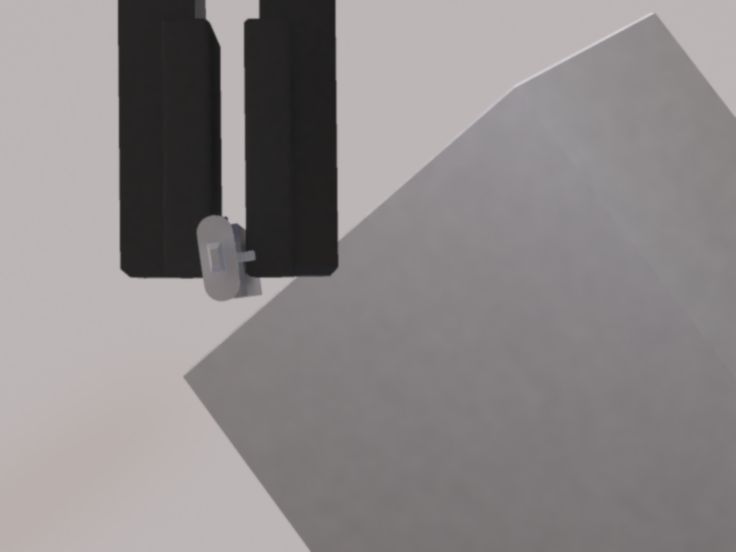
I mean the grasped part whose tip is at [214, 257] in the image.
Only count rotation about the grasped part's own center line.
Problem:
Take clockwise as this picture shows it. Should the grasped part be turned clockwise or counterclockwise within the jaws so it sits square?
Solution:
clockwise
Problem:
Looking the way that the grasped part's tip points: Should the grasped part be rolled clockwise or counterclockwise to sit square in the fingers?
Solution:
counterclockwise
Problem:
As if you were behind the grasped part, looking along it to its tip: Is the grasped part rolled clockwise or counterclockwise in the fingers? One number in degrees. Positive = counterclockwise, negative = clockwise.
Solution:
-7
